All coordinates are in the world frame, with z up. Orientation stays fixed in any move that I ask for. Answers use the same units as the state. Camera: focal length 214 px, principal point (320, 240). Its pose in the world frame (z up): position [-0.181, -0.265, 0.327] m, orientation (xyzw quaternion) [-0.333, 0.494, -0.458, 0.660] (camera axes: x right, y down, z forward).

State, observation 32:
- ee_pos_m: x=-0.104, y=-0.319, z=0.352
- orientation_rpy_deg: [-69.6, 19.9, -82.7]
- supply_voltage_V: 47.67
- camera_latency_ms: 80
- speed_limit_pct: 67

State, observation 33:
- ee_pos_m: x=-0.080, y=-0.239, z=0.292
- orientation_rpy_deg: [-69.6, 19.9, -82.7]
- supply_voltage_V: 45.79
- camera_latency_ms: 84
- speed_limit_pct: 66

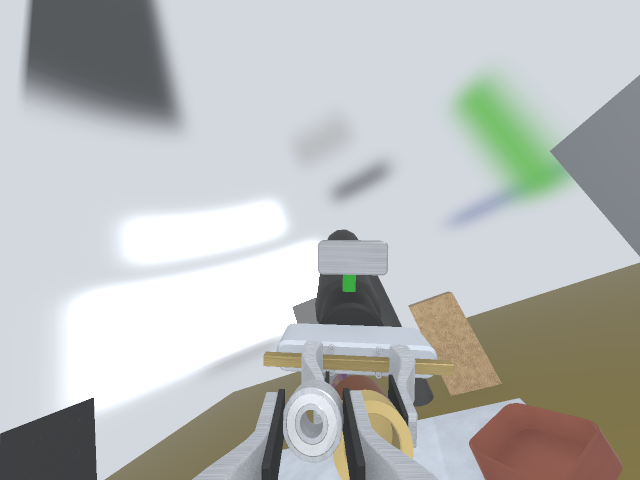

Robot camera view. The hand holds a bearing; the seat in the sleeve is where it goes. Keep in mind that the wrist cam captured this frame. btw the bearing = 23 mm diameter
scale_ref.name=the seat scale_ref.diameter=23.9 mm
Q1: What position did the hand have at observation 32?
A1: x=-0.104, y=-0.319, z=0.352
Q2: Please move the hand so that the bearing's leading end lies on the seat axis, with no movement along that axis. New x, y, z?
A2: x=-0.077, y=-0.256, z=0.269
